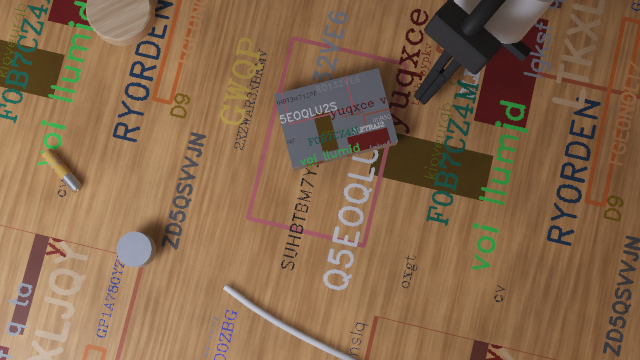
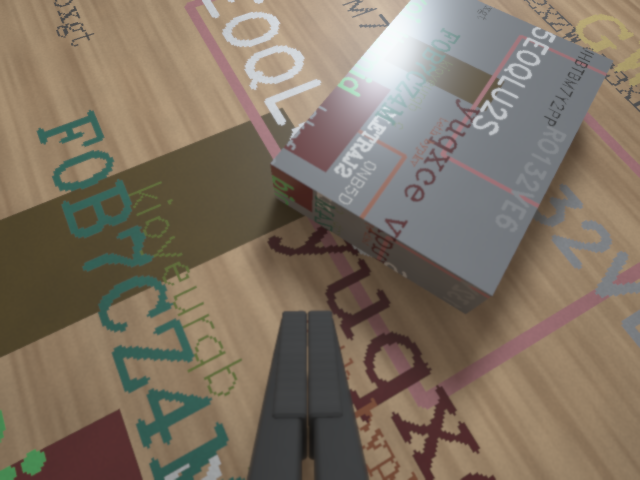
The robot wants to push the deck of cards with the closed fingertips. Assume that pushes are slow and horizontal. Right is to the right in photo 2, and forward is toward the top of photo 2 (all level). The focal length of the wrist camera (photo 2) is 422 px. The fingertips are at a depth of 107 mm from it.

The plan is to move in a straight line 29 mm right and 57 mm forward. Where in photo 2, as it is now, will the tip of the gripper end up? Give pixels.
(402, 146)

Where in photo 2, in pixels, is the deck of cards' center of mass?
(445, 128)

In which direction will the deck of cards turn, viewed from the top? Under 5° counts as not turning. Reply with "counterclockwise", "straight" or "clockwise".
clockwise

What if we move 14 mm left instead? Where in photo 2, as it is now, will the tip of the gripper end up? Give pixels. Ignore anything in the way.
(251, 328)
